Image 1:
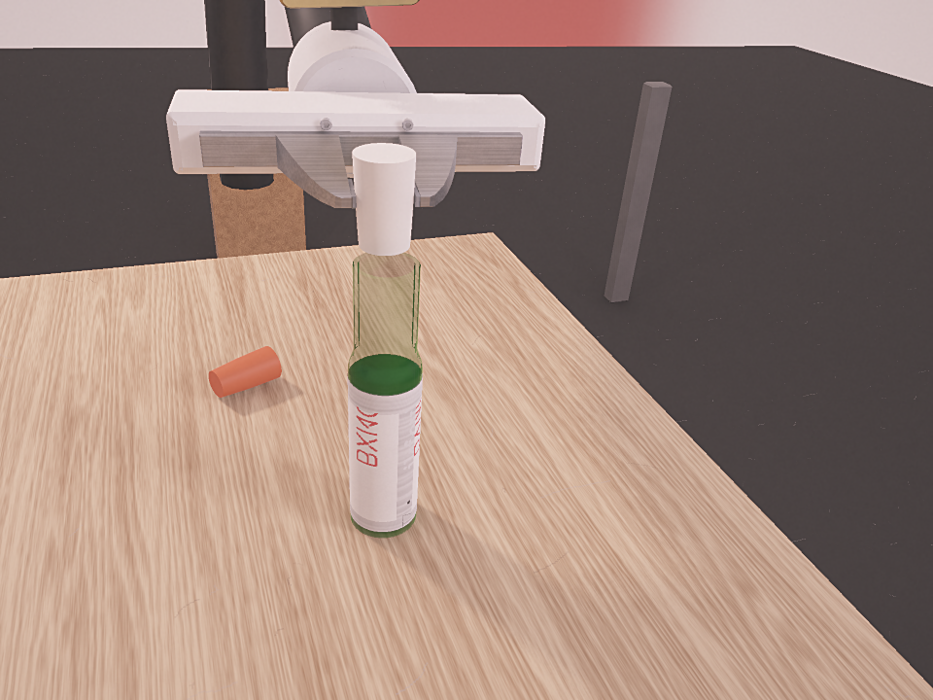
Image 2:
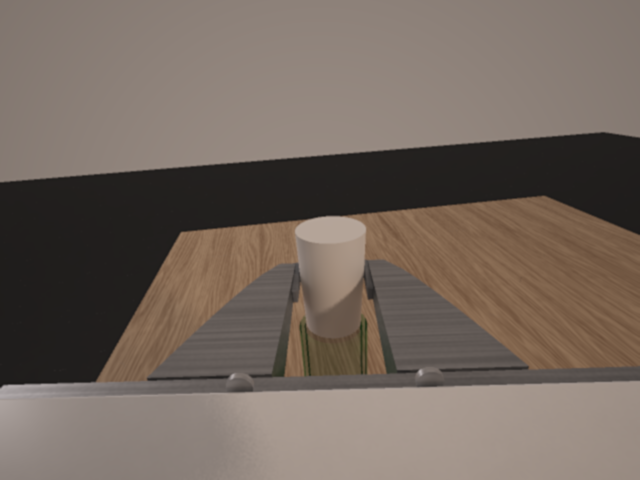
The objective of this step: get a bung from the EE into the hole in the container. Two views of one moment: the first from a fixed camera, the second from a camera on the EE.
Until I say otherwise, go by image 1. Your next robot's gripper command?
Shift the bung 0.9 mm to the right and 5.2 mm nearer to the camera. Then push it straight in.
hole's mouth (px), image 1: [386, 264]
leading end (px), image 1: [384, 244]
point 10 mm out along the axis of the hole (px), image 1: [387, 239]
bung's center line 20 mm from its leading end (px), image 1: [384, 194]
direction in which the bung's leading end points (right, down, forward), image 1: [-0.06, 0.85, 0.53]
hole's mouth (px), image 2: [333, 324]
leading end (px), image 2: [333, 320]
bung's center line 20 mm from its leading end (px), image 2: [331, 271]
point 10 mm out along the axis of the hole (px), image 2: [332, 301]
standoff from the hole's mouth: 5.6 mm
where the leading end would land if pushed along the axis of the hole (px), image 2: [334, 333]
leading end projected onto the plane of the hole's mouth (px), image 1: [384, 258]
